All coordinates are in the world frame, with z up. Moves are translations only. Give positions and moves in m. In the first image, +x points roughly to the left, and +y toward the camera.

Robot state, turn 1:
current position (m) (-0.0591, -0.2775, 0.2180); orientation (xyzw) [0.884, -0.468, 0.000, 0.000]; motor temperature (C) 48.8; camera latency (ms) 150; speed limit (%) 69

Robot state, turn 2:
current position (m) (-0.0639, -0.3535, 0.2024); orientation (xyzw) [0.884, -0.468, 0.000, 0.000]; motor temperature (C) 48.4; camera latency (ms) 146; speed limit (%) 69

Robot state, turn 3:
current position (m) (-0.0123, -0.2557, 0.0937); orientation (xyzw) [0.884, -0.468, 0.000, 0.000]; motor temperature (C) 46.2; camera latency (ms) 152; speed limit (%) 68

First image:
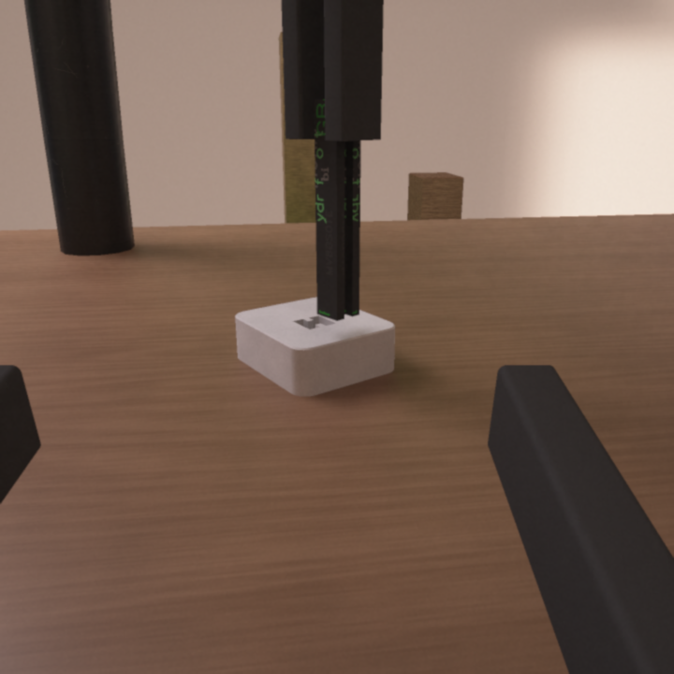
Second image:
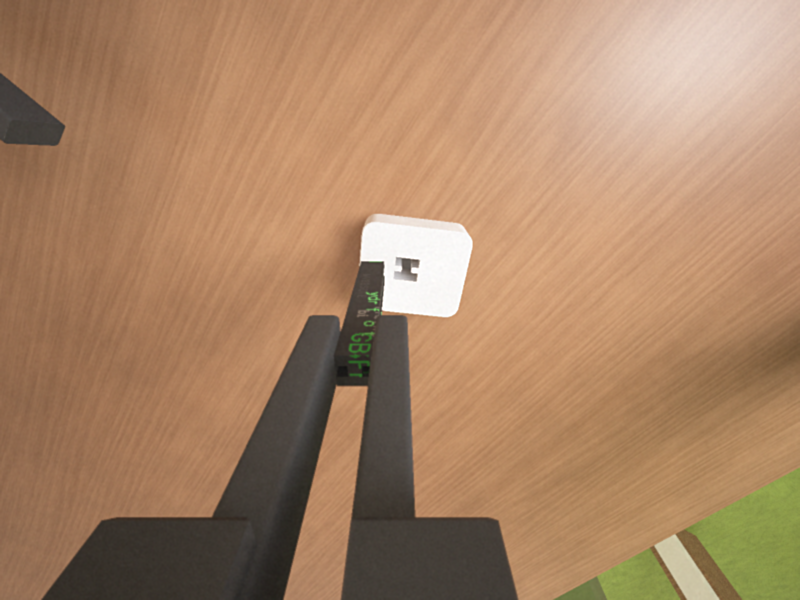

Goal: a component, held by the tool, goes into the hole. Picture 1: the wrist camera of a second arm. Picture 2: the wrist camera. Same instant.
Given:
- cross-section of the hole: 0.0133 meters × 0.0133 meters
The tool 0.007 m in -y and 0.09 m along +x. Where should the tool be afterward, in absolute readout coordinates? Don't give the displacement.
(0.0777, -0.2627, 0.0937)

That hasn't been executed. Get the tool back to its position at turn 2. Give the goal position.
(-0.0639, -0.3535, 0.2024)

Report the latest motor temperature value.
46.2 C
